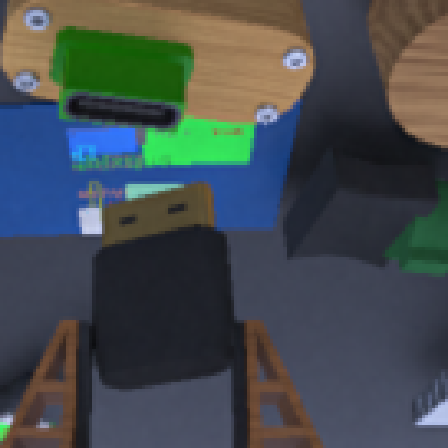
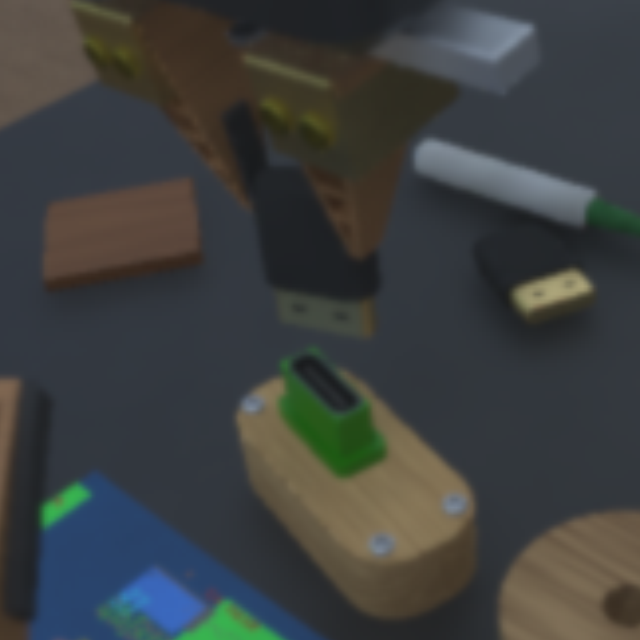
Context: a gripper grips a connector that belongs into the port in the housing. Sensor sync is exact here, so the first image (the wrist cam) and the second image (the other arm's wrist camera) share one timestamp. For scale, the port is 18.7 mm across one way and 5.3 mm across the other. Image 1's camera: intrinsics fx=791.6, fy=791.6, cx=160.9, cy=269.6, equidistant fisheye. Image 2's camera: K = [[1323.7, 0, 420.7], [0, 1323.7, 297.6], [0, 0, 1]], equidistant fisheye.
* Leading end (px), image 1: [156, 200]
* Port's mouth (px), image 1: [122, 111]
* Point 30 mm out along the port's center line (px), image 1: [124, 260]
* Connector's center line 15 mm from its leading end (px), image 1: [160, 282]
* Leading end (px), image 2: [328, 322]
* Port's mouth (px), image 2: [324, 382]
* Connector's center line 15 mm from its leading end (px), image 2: [318, 254]
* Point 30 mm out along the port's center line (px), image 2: [305, 254]
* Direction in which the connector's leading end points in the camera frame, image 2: [0.07, 0.79, 0.61]
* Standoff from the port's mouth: 18.1 mm
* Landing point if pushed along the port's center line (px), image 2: [338, 398]
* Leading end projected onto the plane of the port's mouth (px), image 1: [153, 116]
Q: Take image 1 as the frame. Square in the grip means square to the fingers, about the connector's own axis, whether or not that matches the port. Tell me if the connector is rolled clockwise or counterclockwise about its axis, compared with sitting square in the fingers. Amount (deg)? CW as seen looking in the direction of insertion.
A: 21° counterclockwise
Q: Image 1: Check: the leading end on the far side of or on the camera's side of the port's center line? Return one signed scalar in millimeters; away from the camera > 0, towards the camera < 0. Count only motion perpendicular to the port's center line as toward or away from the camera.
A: 1.5
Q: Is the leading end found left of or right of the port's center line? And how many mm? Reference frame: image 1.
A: 5.3 mm right
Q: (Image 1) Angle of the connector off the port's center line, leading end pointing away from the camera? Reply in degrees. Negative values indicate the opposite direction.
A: 0
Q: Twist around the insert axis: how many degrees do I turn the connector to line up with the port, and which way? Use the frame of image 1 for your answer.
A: 35°, clockwise
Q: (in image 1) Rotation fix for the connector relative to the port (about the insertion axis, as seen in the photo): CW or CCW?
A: CW
